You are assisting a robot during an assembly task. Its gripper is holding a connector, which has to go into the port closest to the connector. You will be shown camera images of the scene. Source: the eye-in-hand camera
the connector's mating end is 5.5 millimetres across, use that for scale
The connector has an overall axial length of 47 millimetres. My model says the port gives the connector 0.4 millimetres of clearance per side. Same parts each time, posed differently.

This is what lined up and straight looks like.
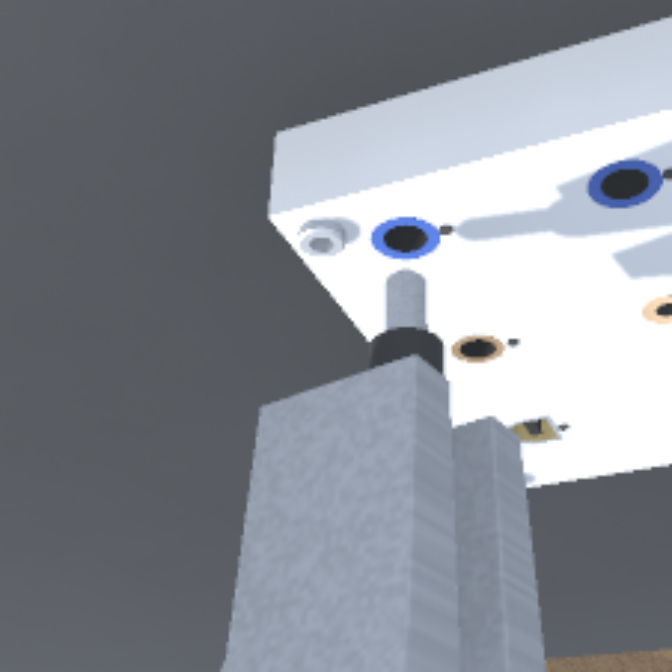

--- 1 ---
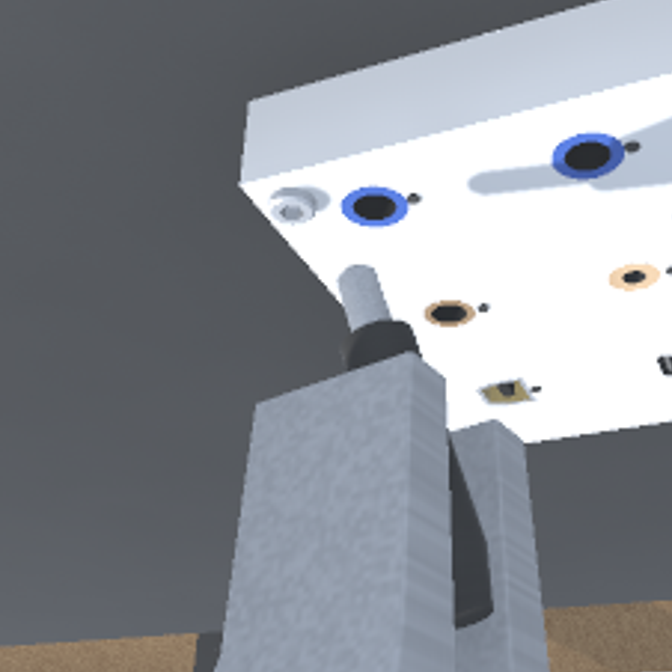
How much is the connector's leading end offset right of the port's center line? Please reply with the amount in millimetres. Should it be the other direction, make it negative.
-2

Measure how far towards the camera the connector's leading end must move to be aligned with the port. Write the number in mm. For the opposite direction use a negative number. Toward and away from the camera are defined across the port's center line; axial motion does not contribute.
-2

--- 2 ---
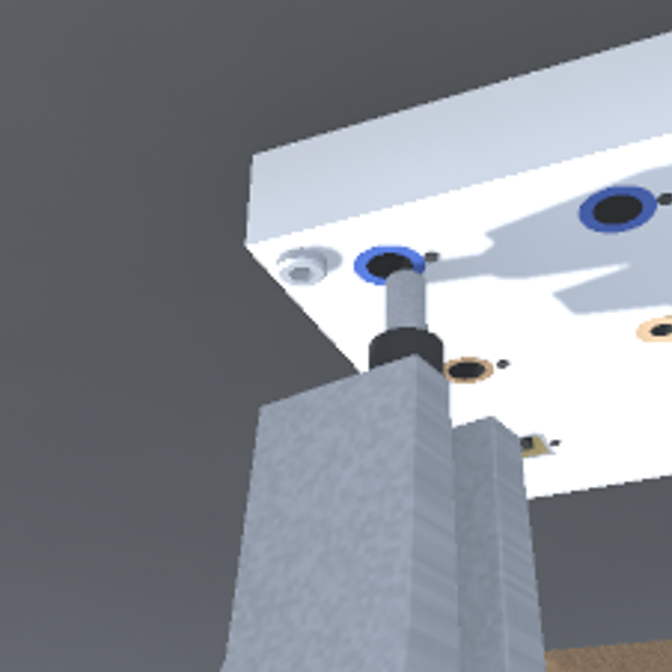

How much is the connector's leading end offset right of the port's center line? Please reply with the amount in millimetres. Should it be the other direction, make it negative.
2

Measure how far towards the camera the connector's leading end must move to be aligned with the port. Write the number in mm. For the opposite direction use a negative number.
3

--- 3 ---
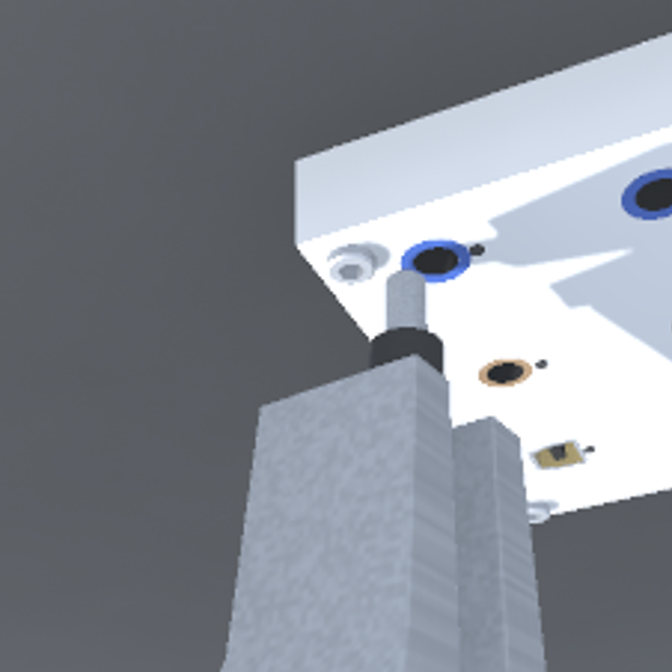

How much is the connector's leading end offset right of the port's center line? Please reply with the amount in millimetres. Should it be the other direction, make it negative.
-4

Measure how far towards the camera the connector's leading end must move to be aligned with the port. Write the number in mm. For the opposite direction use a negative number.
0

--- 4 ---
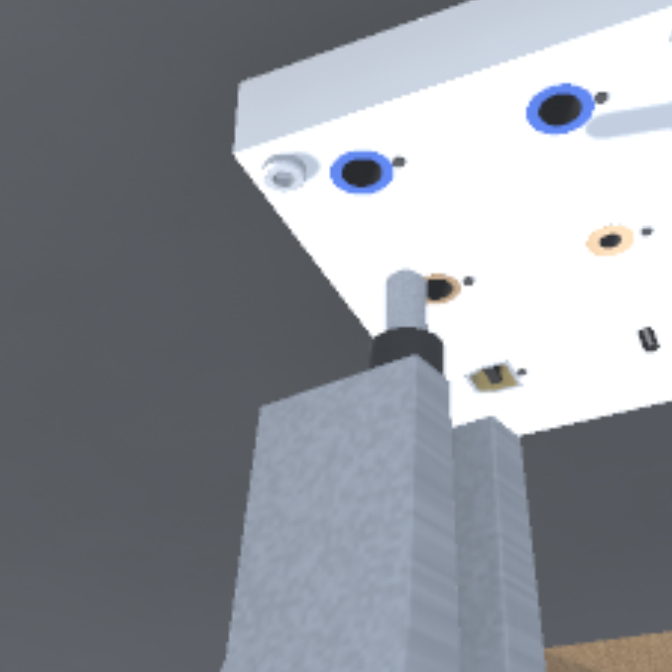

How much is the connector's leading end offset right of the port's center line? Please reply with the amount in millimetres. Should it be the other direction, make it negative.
6

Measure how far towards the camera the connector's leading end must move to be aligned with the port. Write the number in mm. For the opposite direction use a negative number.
-2

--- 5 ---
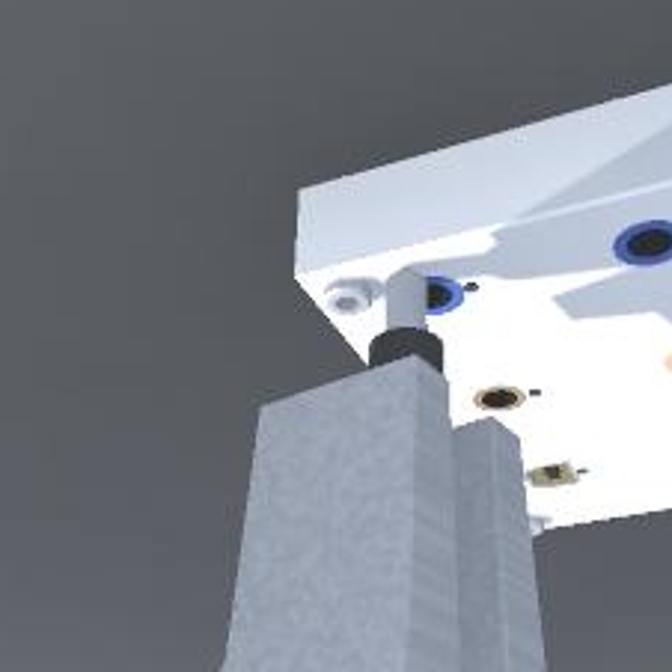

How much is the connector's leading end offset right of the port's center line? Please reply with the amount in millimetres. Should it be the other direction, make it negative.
-3

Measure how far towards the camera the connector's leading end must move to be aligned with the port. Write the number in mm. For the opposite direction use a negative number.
-5

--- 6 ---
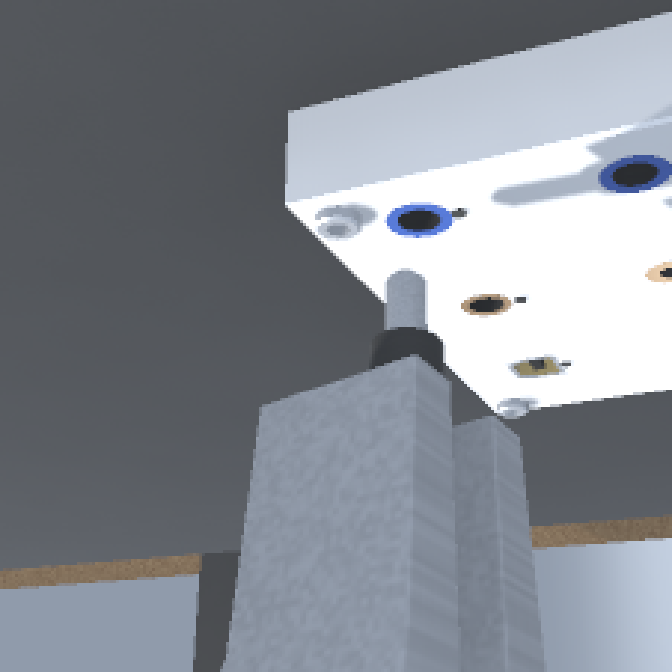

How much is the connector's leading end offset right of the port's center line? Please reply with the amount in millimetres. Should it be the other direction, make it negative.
-2

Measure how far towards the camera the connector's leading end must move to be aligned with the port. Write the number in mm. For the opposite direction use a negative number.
-3

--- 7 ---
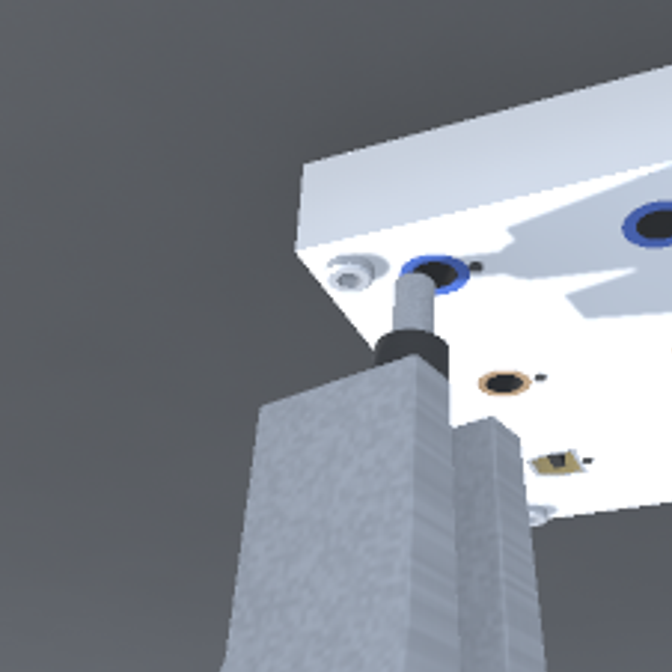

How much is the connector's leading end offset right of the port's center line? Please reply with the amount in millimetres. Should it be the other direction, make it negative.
-3

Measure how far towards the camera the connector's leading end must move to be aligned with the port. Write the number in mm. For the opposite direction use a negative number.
0
